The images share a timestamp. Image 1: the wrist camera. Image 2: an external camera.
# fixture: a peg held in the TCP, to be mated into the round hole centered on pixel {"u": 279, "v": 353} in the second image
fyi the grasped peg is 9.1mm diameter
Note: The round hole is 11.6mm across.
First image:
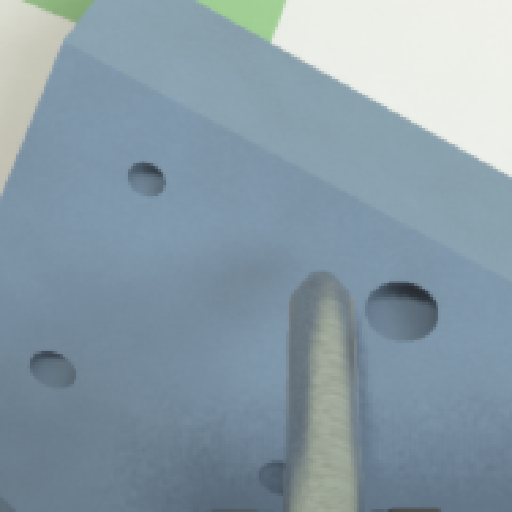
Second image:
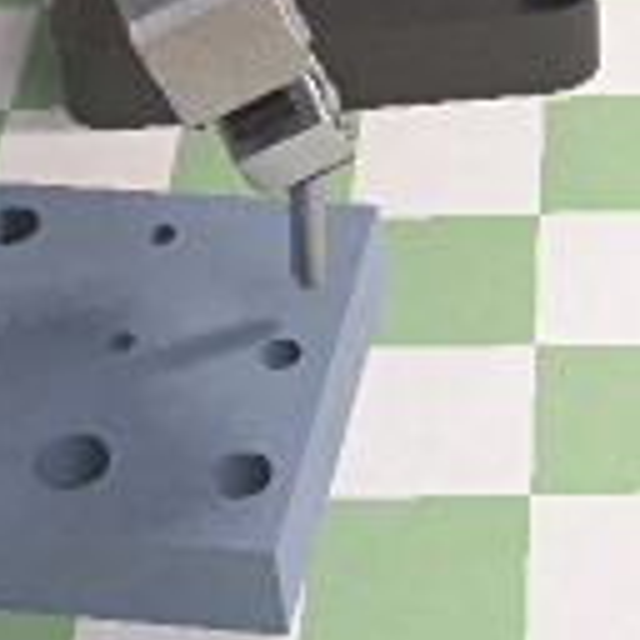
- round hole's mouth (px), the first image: (401, 312)
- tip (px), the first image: (321, 285)
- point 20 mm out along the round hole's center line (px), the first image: (387, 394)
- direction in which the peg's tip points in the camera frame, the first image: [-0.03, -0.58, 0.81]
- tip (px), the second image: (308, 283)
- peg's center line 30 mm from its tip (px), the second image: (306, 206)
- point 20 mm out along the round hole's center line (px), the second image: (271, 296)
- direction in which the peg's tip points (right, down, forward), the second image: [-0.02, 0.68, 0.74]
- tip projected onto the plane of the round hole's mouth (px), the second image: (313, 316)
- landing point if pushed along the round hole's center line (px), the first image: (333, 241)
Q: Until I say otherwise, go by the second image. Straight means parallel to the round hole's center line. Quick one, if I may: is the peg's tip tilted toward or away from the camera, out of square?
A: Away
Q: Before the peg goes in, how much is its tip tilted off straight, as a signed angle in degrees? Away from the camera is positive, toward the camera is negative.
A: +8.7°
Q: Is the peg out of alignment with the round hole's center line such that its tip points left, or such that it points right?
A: left
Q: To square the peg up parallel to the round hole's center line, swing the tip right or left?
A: right
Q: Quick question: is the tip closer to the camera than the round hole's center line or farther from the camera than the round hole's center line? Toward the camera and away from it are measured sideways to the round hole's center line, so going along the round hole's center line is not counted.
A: farther
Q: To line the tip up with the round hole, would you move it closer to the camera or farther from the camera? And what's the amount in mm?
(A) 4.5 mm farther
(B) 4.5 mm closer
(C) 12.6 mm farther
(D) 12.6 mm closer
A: D
